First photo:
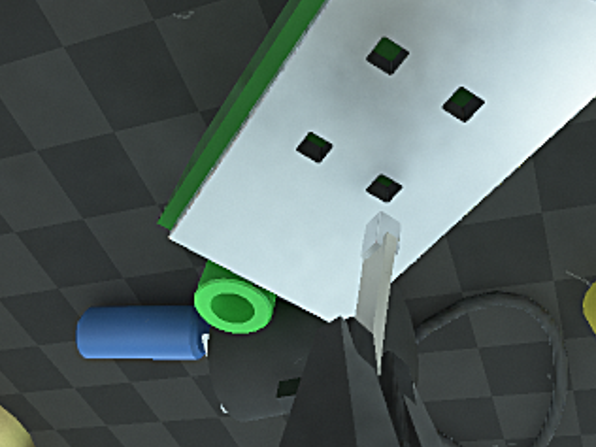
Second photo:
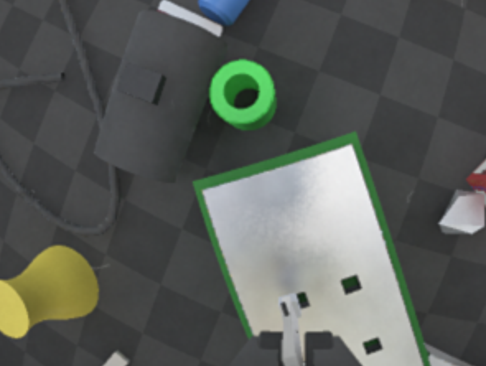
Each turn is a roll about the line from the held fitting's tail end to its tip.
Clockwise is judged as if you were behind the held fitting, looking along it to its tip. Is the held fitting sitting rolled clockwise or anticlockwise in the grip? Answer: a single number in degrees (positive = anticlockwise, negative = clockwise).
17
